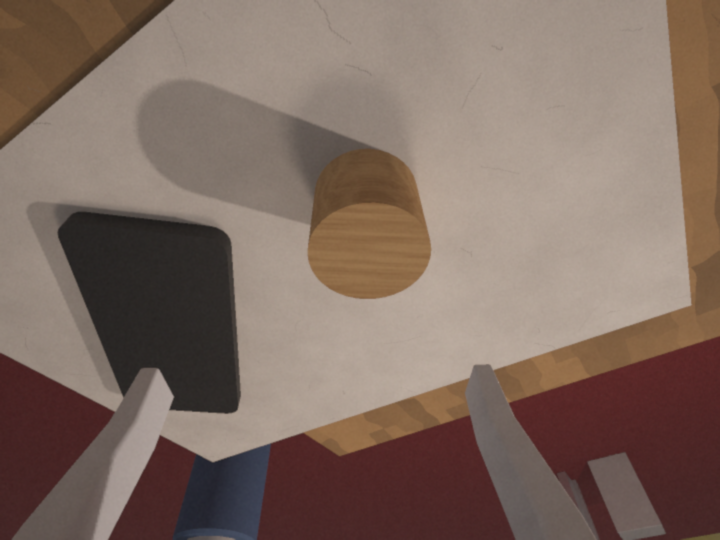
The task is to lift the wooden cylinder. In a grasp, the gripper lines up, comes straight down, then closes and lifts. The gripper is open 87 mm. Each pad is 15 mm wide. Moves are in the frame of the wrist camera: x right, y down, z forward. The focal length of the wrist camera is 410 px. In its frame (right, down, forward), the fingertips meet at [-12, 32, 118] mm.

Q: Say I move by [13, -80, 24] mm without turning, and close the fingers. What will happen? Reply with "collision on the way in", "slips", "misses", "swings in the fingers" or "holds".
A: misses
